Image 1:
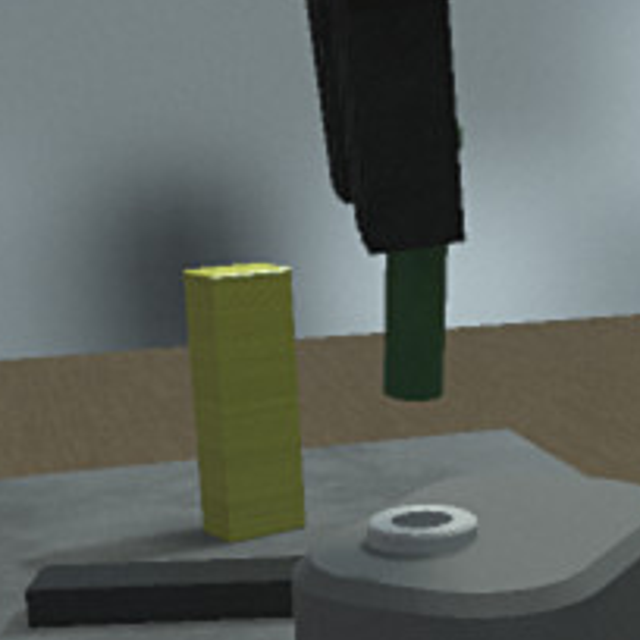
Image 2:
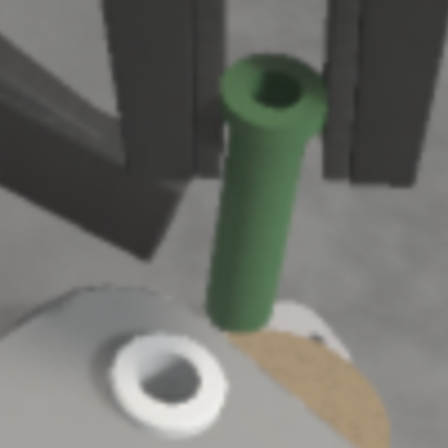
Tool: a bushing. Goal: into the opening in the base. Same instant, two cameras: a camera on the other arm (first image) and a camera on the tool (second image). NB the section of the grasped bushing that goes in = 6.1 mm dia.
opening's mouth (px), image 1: [422, 519]
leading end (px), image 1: [413, 392]
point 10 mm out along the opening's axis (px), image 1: [418, 422]
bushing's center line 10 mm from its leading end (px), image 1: [415, 296]
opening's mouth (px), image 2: [168, 377]
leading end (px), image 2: [238, 307]
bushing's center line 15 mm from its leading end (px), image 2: [257, 194]
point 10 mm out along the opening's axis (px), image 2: [188, 312]
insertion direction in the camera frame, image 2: [-0.24, 0.71, 0.66]
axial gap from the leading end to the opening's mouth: 12.3 mm
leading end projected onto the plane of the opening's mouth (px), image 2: [211, 387]
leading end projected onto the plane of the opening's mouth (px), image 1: [417, 508]

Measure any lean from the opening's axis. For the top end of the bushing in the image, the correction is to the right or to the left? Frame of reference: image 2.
right

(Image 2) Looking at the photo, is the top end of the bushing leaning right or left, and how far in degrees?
Left, 6°

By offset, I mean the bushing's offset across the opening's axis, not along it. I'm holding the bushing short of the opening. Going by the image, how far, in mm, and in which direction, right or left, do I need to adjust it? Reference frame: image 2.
4.1 mm, left

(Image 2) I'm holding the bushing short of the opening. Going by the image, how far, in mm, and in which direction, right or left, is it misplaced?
4.1 mm, right

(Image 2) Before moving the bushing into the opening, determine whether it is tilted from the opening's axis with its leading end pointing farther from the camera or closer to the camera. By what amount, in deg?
3° farther
